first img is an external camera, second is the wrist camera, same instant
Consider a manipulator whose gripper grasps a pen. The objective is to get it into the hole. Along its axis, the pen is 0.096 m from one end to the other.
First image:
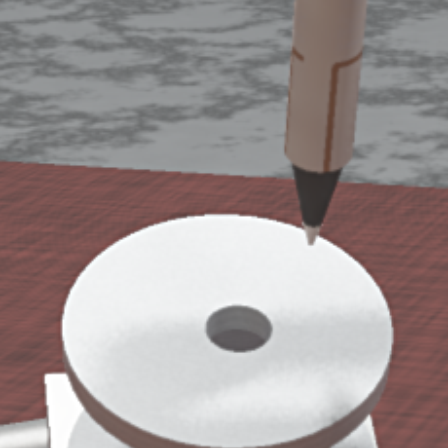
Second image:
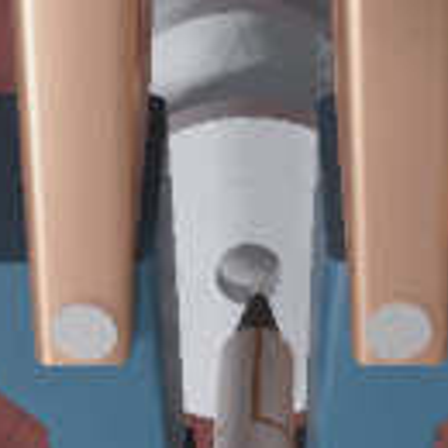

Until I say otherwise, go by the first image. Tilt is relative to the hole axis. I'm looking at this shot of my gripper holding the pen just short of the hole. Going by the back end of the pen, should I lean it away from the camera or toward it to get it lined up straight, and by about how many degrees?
Toward the camera, 4°
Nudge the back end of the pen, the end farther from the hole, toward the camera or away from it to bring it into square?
Toward the camera
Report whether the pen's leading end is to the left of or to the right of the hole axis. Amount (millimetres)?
10.0 mm right
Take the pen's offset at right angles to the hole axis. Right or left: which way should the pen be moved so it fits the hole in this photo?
left
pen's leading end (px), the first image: (310, 243)
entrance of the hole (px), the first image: (238, 328)
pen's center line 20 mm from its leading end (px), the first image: (319, 135)
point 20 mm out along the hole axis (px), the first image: (243, 232)
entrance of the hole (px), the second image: (249, 274)
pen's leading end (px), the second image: (259, 285)
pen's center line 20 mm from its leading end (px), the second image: (256, 374)
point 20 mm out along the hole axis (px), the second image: (254, 356)
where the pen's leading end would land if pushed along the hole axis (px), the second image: (254, 212)
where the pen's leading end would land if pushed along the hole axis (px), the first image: (304, 330)
